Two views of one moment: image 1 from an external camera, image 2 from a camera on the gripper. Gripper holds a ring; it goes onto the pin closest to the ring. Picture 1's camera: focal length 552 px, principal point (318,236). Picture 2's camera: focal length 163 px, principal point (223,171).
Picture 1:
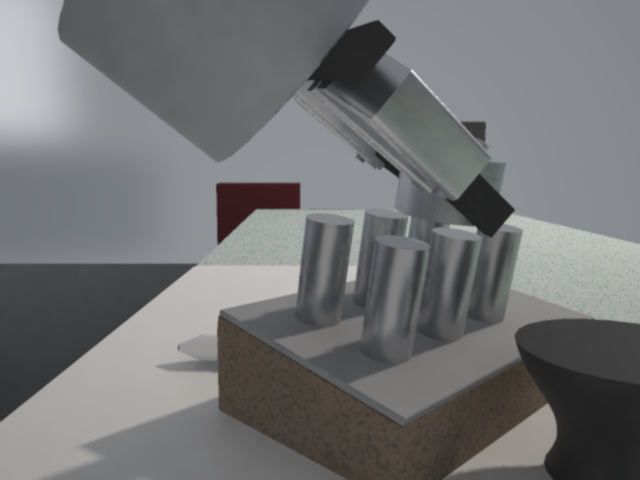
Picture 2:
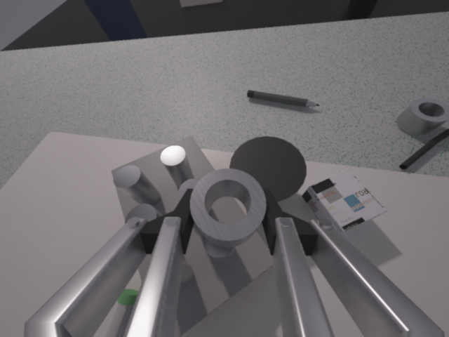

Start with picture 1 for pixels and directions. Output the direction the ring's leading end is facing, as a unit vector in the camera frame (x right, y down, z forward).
[-0.12, 0.96, 0.24]
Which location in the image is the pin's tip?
(402,242)
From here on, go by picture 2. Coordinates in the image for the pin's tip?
(219,238)
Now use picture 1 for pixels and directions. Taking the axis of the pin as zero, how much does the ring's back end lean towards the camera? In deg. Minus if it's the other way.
0
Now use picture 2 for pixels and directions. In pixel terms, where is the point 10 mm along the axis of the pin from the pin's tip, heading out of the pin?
(218,235)
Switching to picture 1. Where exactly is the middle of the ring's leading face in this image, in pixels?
(443,214)
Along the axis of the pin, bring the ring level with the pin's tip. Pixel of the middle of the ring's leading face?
(437,248)
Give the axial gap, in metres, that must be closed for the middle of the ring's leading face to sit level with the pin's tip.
0.0125 m
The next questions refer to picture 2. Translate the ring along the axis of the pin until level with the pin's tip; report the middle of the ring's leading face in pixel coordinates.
(227,220)
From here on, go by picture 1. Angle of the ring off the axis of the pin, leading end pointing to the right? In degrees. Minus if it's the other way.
0
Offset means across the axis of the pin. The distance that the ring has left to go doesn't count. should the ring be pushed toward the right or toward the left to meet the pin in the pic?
toward the left
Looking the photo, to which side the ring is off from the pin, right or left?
Right
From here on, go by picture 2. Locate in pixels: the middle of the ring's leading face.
(227,214)
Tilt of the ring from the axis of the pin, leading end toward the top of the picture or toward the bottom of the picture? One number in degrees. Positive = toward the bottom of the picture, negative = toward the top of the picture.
0
